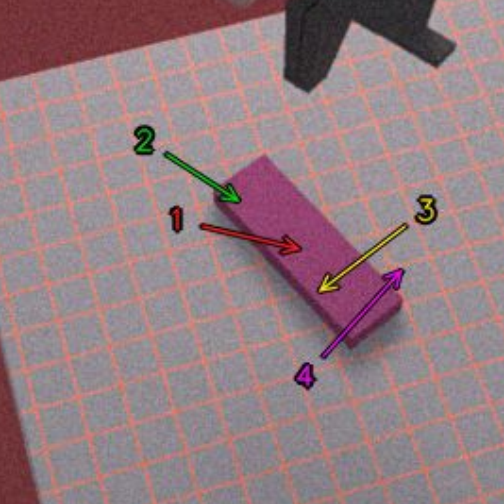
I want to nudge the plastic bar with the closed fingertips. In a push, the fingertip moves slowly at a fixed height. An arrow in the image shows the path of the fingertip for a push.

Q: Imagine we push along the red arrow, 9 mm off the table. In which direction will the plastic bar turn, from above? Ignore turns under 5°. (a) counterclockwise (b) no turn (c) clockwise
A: c
